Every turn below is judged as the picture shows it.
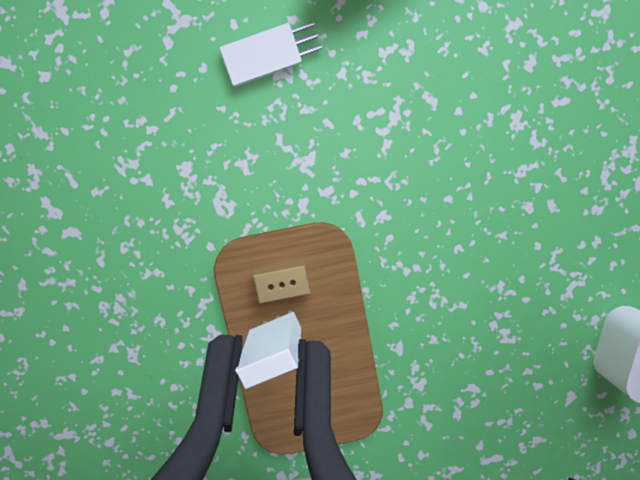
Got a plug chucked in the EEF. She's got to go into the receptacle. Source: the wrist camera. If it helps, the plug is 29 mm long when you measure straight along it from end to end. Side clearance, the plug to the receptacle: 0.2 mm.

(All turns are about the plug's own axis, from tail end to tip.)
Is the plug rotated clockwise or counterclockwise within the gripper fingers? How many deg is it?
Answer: 29 degrees counterclockwise
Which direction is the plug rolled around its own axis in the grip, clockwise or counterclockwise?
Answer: Counterclockwise
